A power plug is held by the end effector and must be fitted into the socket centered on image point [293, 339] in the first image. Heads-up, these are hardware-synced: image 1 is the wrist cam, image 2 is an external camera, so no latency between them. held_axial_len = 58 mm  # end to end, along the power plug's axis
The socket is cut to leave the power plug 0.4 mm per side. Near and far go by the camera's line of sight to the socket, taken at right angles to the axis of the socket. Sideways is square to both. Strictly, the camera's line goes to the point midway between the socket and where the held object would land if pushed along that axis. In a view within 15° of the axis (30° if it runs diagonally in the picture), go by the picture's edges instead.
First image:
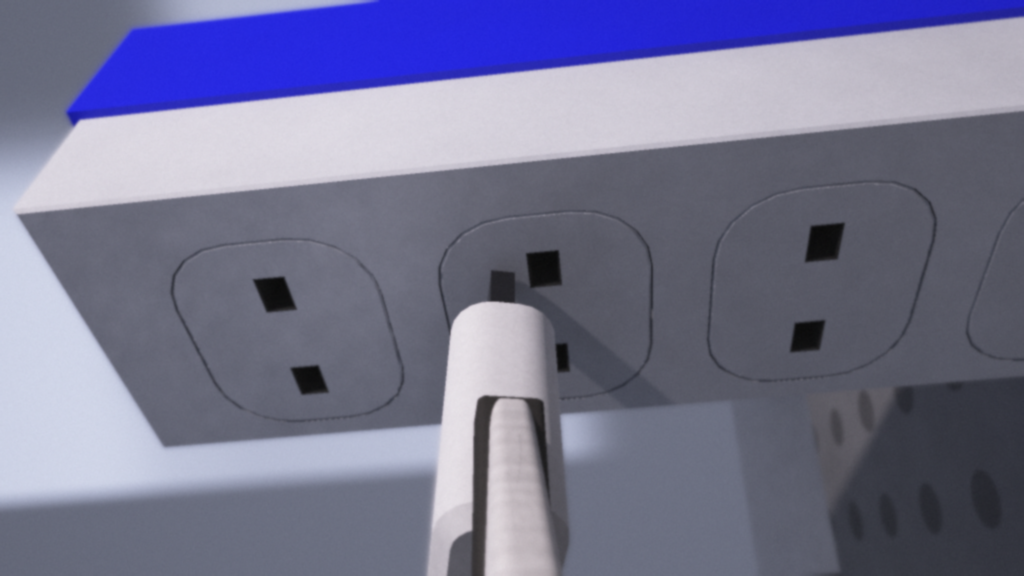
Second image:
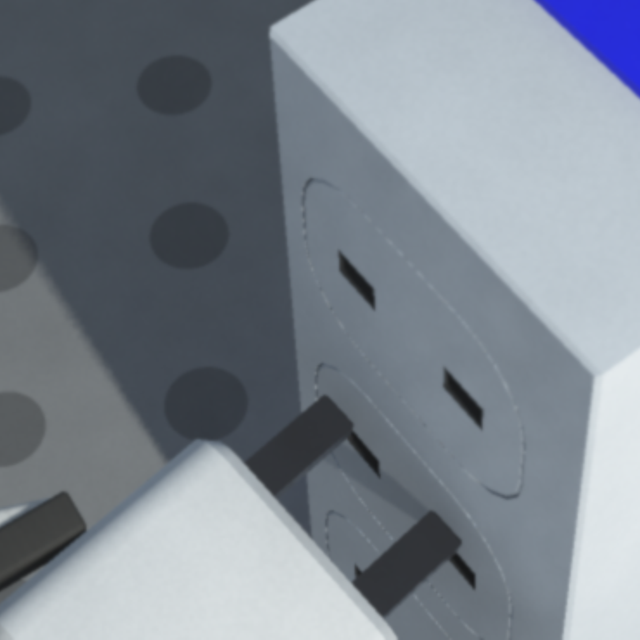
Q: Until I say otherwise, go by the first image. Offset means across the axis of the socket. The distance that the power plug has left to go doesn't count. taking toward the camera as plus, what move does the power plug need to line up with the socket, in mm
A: -9 mm
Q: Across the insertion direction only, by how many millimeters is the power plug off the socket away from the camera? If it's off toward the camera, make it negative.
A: -9 mm
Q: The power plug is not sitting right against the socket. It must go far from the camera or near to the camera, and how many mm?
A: Far from the camera, by 9 mm.
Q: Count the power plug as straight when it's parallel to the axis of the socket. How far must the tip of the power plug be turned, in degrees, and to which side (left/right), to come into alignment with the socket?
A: 2 degrees, left
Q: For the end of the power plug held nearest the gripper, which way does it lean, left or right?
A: left
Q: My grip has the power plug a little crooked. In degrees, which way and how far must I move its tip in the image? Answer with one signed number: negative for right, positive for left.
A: 2°
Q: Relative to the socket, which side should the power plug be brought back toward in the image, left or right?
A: Left
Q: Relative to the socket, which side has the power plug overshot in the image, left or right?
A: Right
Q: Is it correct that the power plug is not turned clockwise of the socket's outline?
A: No
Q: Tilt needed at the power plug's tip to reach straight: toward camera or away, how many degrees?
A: Toward, 6°
